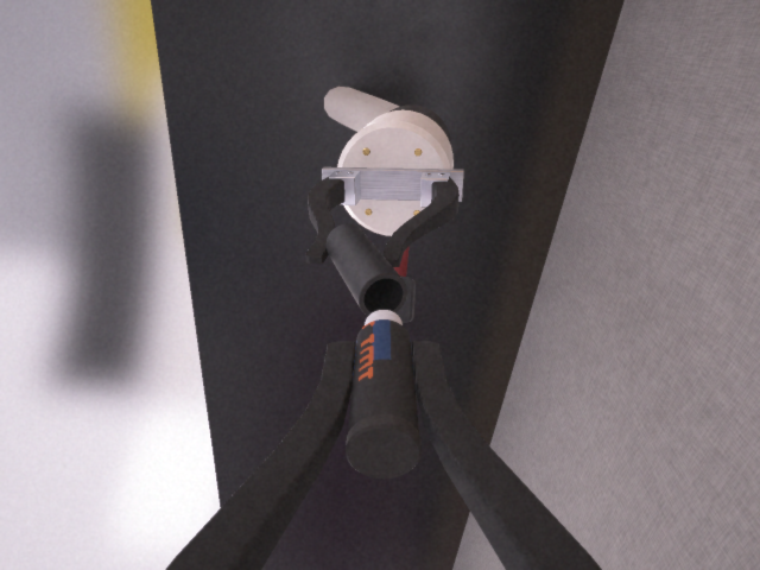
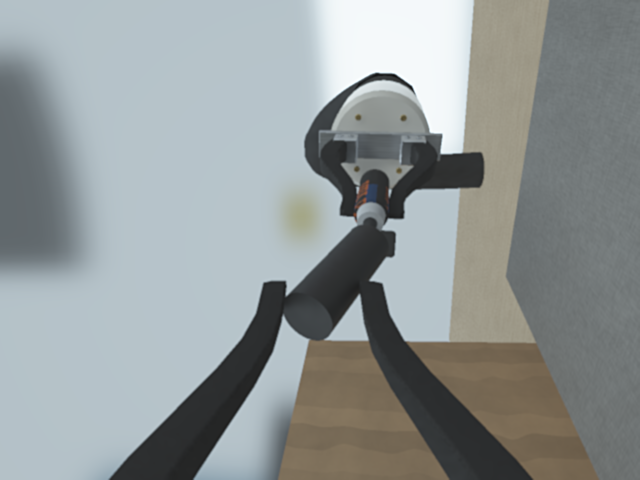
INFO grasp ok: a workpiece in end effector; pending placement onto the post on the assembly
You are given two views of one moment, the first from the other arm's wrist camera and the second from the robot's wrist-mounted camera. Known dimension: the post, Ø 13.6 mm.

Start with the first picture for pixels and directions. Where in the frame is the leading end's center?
(383, 296)
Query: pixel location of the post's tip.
(383, 316)
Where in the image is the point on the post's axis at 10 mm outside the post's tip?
(383, 301)
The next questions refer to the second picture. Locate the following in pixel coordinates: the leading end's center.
(368, 244)
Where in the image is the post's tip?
(369, 229)
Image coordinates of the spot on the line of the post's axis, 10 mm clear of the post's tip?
(368, 240)
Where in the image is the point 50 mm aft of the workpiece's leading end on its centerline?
(308, 315)
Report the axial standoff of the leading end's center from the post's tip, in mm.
12.3 mm
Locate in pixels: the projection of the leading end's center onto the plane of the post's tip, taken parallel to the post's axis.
(369, 230)
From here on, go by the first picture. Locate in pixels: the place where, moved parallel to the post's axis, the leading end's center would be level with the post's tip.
(383, 314)
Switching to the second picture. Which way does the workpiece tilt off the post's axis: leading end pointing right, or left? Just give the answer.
Right
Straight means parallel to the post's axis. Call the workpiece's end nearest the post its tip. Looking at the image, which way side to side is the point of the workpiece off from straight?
Right
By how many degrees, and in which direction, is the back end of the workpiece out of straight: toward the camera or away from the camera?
2°, away from the camera
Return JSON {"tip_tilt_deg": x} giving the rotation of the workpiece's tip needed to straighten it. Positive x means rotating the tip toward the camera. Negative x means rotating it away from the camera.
{"tip_tilt_deg": -2}
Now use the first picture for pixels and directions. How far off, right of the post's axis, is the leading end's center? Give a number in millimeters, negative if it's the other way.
0.1
